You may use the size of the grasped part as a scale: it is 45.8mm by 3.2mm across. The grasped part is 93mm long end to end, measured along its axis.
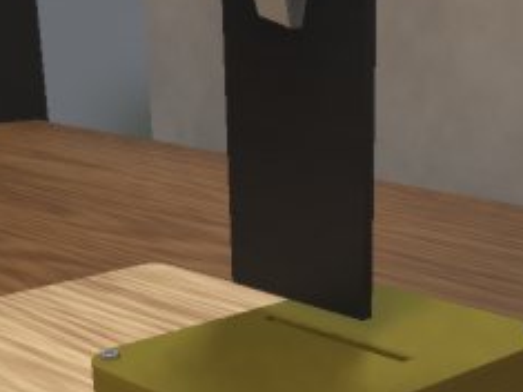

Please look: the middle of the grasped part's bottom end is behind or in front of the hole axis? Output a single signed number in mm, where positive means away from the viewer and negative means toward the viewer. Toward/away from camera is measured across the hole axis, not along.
+14.2
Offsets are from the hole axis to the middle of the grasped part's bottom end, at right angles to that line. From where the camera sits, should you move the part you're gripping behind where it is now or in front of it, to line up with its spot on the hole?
In front
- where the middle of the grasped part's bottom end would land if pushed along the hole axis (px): (298, 317)
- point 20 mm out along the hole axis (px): (333, 250)
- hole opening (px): (333, 335)
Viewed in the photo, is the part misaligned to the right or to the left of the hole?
Left
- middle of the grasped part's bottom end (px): (298, 299)
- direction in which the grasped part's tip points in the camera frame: [0.00, 0.92, 0.39]
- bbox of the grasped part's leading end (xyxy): [232, 280, 371, 321]
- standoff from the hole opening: 4.5 mm
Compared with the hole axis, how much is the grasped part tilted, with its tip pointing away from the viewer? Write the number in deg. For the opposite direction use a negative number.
0
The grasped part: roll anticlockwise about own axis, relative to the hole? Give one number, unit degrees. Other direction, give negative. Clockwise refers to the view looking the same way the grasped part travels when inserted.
0
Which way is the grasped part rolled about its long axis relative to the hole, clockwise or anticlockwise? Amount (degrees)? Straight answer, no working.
0 degrees
